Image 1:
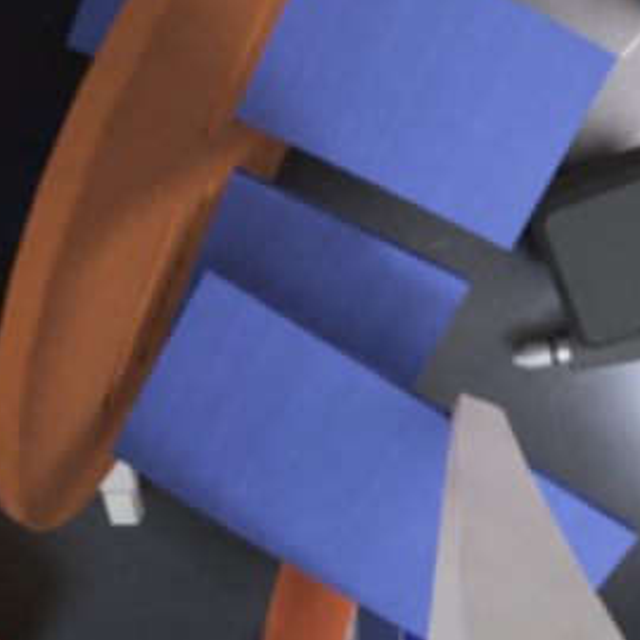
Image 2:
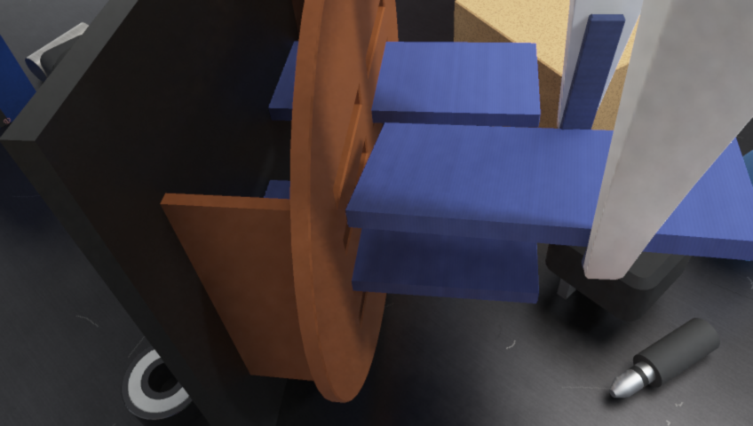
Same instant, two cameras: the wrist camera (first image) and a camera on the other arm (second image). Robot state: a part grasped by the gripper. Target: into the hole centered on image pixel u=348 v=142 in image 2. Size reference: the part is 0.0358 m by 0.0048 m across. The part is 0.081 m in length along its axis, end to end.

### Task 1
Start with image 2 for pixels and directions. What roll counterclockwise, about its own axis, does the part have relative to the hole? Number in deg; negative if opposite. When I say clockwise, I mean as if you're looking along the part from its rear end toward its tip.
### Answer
-9
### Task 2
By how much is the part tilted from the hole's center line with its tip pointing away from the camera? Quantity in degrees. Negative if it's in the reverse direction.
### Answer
+7
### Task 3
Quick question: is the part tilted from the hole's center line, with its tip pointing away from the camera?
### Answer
Yes
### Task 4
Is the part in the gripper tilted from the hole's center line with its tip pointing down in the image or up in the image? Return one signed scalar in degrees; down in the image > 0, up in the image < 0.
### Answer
-1
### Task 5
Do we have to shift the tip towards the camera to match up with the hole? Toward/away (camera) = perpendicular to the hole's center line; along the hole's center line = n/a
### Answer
No
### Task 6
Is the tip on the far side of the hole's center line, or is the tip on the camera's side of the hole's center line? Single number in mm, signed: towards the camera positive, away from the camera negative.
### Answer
+3.4
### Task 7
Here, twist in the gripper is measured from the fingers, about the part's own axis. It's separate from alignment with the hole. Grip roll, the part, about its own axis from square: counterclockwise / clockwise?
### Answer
Clockwise
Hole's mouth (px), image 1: [136, 316]
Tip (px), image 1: [159, 361]
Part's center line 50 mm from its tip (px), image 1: [421, 521]
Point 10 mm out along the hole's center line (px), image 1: [193, 343]
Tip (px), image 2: [367, 170]
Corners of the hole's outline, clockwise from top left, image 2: [359, 85], [361, 104], [337, 207], [333, 189]
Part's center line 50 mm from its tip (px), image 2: [586, 183]
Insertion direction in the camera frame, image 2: [-0.99, -0.05, 0.15]
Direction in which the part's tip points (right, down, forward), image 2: [-0.96, -0.07, 0.26]
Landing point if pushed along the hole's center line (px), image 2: [345, 169]
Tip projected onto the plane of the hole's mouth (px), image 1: [129, 347]
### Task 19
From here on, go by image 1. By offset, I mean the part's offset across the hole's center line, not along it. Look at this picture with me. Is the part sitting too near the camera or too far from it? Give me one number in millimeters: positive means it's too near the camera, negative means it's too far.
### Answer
-5.5 mm
